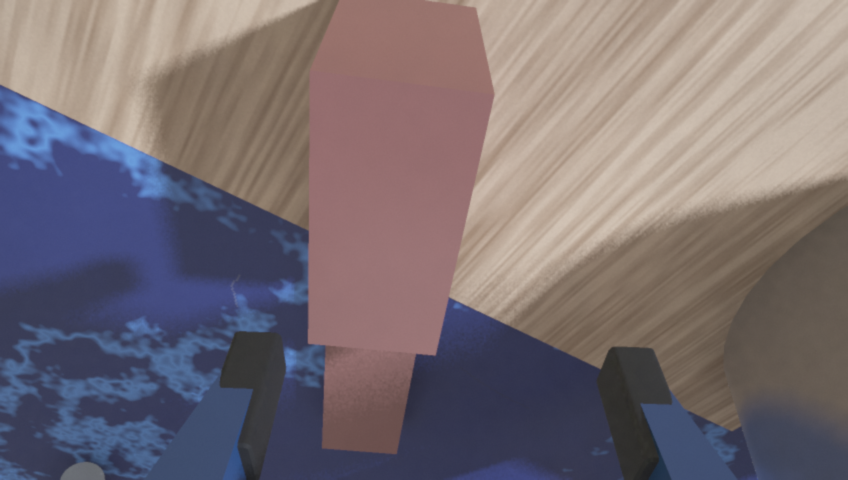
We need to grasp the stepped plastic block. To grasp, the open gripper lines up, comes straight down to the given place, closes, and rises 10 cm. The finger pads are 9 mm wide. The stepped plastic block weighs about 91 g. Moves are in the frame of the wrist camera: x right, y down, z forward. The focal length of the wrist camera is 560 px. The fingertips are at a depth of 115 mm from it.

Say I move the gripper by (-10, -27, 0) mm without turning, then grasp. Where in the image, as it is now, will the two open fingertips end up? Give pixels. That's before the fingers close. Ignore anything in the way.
(233, 220) and (550, 234)

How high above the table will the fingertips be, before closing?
32 mm

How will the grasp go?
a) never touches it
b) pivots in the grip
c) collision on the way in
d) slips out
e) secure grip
e

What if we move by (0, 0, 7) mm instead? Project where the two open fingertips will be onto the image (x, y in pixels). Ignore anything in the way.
(293, 344) and (590, 356)
